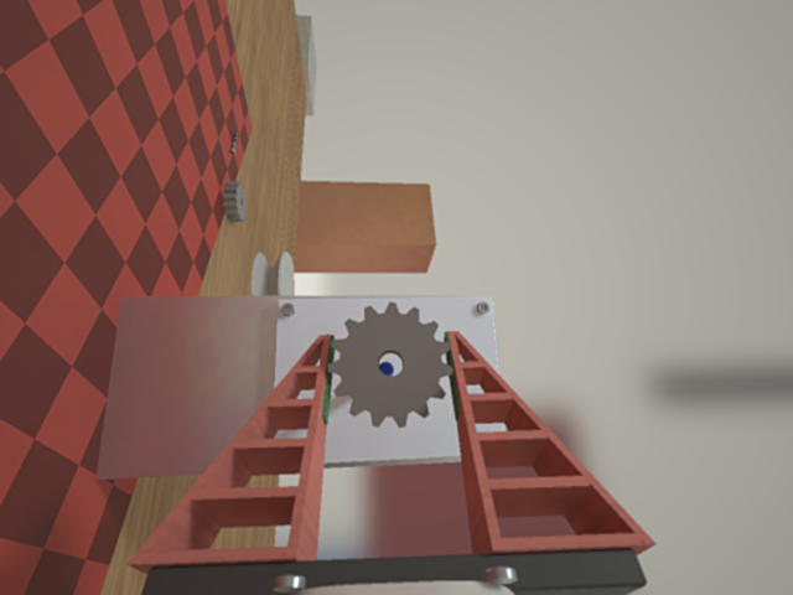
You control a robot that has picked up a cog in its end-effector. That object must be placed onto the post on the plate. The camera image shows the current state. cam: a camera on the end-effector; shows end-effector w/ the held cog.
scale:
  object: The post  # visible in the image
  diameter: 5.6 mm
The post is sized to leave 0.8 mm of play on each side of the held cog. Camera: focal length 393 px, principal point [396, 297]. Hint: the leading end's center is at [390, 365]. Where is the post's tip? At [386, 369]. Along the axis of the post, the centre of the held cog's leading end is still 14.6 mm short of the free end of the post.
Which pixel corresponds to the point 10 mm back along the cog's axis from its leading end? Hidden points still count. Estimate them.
[390, 363]

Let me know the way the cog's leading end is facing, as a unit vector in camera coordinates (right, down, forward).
[-0.01, 0.22, 0.97]

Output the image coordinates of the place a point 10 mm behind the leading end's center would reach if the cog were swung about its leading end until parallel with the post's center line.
[393, 362]

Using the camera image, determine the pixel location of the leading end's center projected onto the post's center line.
[389, 366]

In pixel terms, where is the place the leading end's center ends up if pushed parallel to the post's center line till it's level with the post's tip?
[387, 368]
